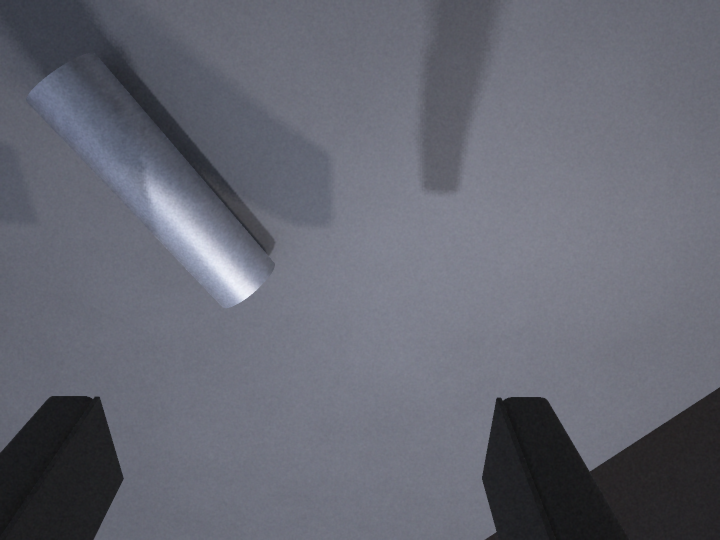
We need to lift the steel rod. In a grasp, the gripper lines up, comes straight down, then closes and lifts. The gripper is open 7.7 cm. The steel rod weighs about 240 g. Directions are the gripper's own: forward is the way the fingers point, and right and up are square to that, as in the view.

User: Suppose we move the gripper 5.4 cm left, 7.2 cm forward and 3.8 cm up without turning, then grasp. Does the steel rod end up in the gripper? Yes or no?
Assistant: Yes
